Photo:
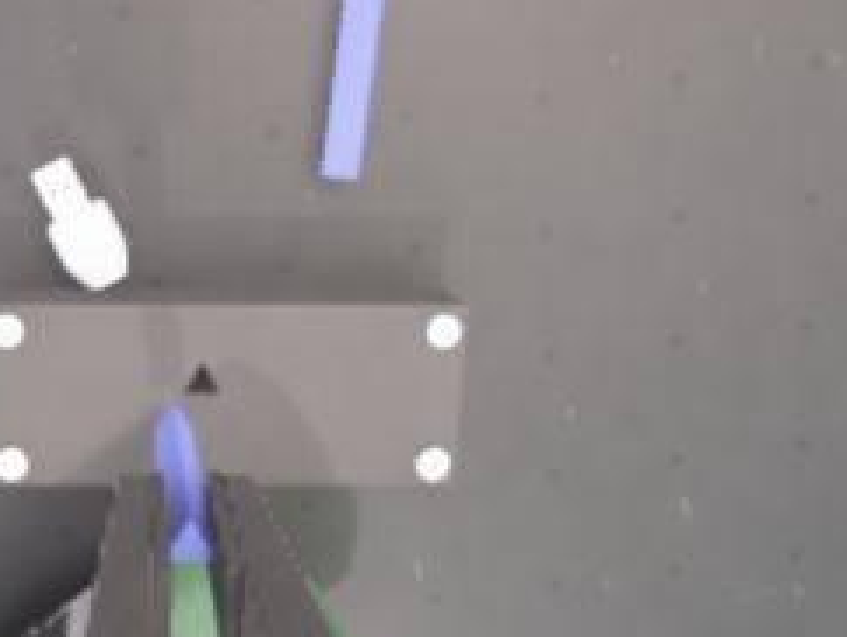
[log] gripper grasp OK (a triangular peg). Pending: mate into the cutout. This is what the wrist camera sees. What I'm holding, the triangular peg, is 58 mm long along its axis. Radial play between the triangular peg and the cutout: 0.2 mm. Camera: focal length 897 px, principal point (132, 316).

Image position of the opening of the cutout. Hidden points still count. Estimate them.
(202, 382)
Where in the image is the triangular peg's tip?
(173, 419)
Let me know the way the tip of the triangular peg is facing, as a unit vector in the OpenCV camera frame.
[0.00, -0.23, 0.97]
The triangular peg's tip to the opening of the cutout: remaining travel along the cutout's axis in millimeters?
Can't tell exactly at this size: roughly 0 to 16 mm. A closer look would help.
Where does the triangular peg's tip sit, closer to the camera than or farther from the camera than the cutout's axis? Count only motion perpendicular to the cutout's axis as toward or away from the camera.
farther
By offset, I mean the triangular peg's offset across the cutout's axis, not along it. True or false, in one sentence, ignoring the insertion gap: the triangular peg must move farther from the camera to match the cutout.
False, it must not move farther from the camera.
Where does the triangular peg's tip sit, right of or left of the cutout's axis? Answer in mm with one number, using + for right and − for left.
-8
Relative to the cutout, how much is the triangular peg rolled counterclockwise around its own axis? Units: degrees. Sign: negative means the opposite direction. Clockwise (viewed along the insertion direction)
0.0
